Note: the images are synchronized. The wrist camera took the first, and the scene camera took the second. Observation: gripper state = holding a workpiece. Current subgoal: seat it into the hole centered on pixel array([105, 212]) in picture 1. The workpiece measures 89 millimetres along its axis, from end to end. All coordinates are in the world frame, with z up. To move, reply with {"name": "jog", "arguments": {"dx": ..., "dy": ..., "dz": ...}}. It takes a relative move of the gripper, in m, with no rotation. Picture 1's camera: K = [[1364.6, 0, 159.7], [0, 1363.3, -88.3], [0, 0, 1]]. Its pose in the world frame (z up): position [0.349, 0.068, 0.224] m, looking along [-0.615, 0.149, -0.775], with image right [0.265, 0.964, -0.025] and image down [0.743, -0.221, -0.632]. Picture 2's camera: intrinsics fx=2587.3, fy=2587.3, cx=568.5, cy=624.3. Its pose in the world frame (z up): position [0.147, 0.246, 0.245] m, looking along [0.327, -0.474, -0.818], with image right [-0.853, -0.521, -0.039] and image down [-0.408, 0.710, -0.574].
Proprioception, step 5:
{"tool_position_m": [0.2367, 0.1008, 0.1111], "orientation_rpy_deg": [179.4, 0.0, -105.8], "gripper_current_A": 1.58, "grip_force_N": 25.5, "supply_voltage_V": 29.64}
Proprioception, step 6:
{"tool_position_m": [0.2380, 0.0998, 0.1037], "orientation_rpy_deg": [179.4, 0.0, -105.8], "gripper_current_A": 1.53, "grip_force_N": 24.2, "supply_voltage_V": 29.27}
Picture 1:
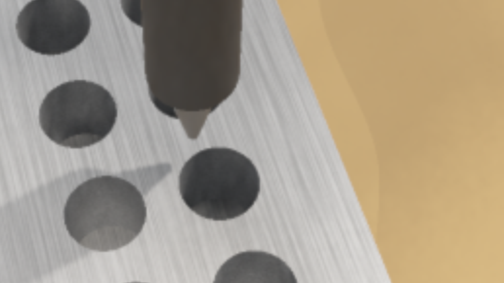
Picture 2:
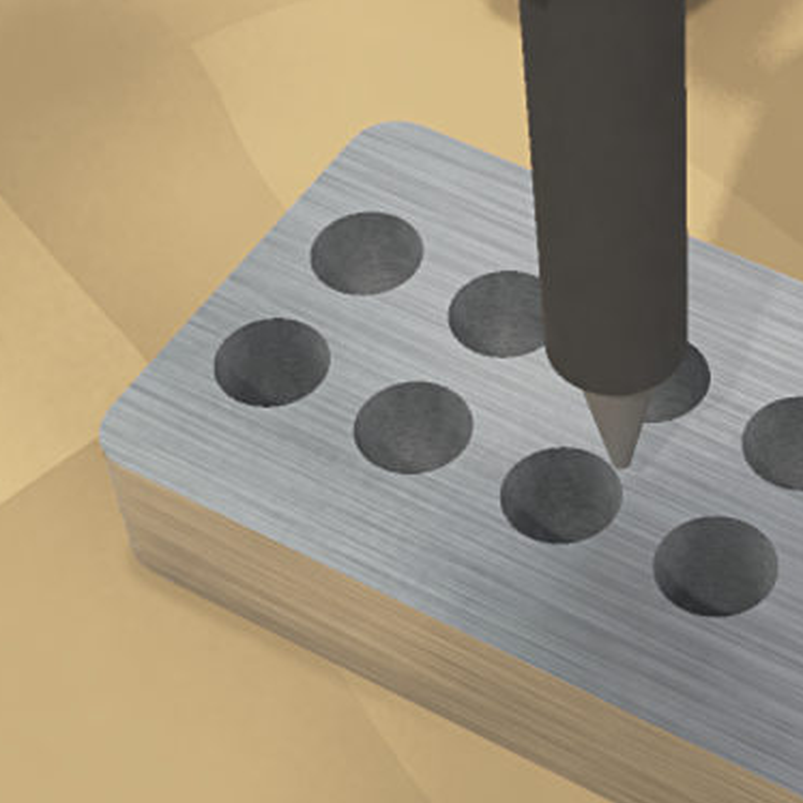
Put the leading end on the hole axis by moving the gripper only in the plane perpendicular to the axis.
{"name": "jog", "arguments": {"dx": 0.0063, "dy": -0.0168, "dz": 0.0000}}
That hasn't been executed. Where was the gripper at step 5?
[0.2367, 0.1008, 0.1111]
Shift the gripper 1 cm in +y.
{"name": "jog", "arguments": {"dx": 0.0000, "dy": 0.0100, "dz": 0.0000}}
